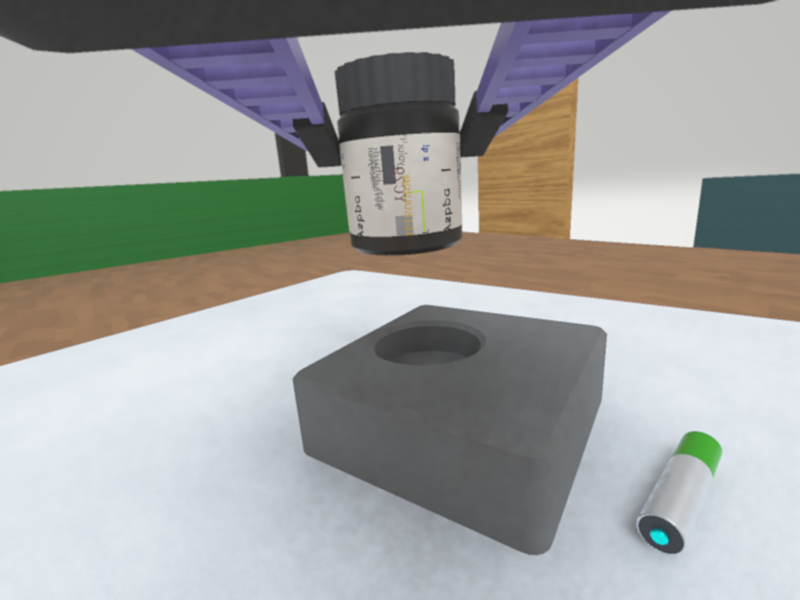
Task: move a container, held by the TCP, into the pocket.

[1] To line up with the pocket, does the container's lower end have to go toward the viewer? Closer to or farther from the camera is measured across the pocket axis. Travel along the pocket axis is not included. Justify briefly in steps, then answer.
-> Bottom at (407, 244), pocket at (426, 339)
Gap along the axis ≈ 38.8 mm
Pushed straight in, it lands at (413, 345)
Its miss has a component of 4.9 px toward the viewer
Scale that way ≈ 0.98 px/mm
Offset = 4.9 / 0.98 = 5.0 mm
Final answer: No

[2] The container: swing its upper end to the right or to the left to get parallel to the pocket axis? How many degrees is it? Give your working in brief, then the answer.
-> Bottom at (407, 244)
50 mm back along its center line: (395, 89)
If it were straight, that would be at (397, 90)
The difference has a component of 1.4 px to the left
At about 3.13 px/mm, that's 1.4 / 3.13 = 0.4 mm
Its upper end leans asin(0.4 / 50) = 0° that way
Final answer: 0 deg

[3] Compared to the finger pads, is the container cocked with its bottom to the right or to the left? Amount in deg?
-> 1 deg right
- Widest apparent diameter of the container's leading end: 100 px
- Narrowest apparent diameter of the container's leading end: 18 px
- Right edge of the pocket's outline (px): (480, 336)
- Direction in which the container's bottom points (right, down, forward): [0.08, 0.95, 0.31]
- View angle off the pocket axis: 68 deg
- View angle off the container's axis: 80 deg
